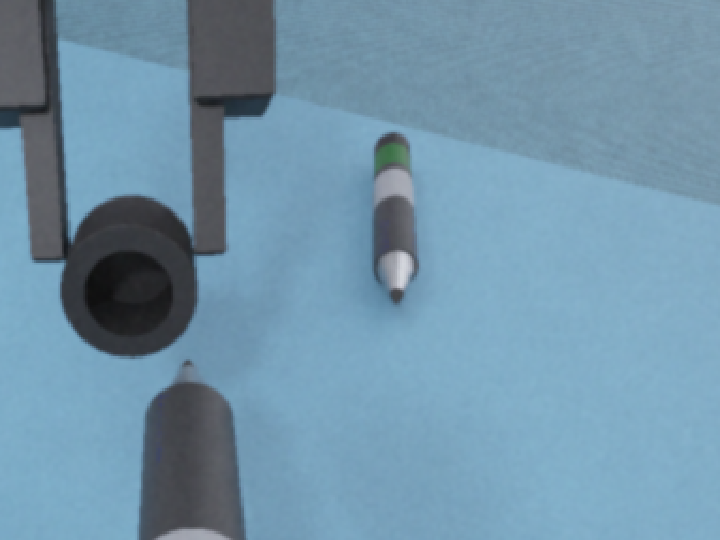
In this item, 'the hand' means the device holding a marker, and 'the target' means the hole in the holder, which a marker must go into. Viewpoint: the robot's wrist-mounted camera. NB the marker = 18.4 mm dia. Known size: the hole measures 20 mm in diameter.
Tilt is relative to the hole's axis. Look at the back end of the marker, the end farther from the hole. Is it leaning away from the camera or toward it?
Away
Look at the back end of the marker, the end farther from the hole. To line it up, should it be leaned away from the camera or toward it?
Toward it
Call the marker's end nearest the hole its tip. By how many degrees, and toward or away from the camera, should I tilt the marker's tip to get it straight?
3 degrees, away from the camera.
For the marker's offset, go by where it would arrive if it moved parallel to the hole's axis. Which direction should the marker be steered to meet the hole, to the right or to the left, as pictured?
It should be steered to the left.
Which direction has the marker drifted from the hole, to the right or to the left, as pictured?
It has drifted to the right.
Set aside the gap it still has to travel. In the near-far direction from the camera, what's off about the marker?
It's too far from the camera.
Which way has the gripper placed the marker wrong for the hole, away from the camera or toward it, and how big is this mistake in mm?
Away from the camera, 15 mm.
